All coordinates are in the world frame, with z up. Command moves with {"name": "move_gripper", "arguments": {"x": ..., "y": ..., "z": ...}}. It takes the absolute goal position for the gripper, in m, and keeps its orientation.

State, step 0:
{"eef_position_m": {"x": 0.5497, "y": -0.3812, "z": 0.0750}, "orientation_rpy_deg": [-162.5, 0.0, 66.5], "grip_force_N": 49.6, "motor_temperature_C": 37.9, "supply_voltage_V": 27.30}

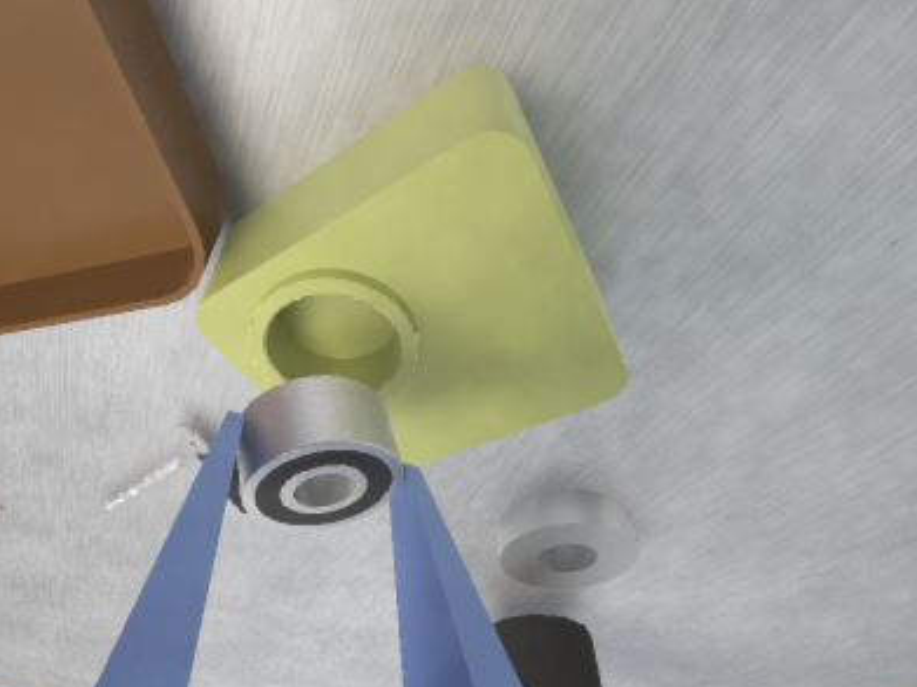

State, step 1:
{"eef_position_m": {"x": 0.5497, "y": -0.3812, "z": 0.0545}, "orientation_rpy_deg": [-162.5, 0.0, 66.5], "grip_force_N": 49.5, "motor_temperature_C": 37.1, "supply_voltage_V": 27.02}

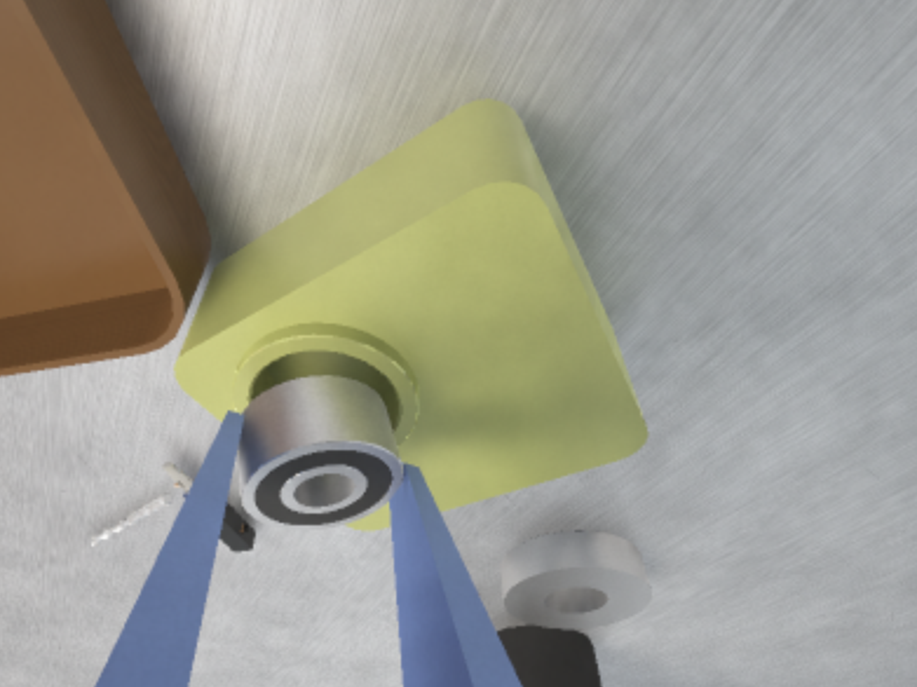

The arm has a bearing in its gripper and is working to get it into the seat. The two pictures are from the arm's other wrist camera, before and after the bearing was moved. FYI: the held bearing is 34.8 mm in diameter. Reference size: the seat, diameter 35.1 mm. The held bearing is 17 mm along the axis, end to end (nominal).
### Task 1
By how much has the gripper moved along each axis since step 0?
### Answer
{"x": 0.0000, "y": 0.0000, "z": -0.0205}
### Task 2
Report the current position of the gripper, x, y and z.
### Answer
{"x": 0.5497, "y": -0.3812, "z": 0.0545}
